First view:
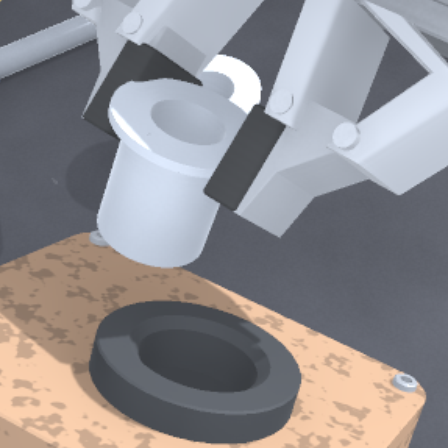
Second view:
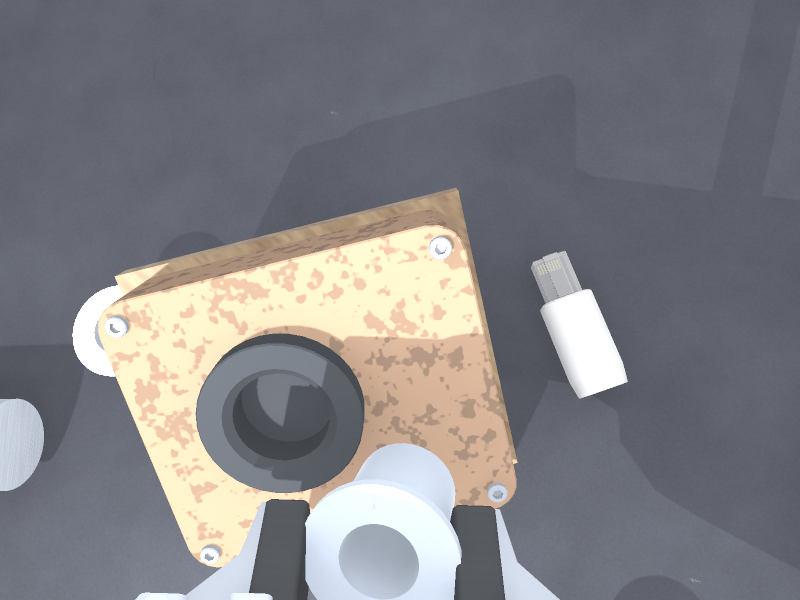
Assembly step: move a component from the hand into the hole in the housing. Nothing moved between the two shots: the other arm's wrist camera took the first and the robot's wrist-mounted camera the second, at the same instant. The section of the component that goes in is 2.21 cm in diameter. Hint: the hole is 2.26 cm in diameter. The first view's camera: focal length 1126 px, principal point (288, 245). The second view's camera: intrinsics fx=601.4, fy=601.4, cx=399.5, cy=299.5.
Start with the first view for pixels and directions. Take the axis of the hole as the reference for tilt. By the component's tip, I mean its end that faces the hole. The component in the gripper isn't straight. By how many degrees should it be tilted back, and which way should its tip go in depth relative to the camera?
12°, tip toward the camera

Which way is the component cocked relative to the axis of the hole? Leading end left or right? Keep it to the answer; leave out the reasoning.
left

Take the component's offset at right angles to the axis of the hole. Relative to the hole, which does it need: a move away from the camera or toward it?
toward

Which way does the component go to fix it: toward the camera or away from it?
Toward the camera, 27.5 mm.

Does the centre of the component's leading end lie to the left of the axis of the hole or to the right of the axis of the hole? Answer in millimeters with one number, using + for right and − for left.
-15.1

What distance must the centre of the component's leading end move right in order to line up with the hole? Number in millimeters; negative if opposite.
+15.1
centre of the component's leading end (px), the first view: (150, 231)
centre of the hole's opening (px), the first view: (200, 351)
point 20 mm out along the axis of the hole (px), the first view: (227, 255)
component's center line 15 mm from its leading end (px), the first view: (171, 172)
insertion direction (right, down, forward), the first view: [-0.27, 0.89, 0.38]
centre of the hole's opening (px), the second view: (279, 422)
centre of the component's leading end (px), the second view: (405, 490)
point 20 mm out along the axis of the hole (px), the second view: (260, 471)
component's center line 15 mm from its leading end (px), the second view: (391, 526)
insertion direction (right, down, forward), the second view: [-0.01, -0.29, 0.96]
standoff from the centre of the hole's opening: 8.9 mm
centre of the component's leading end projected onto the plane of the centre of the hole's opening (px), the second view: (405, 467)
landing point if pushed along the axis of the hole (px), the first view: (141, 270)

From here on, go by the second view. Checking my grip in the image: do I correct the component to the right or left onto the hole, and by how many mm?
Left, 30.6 mm
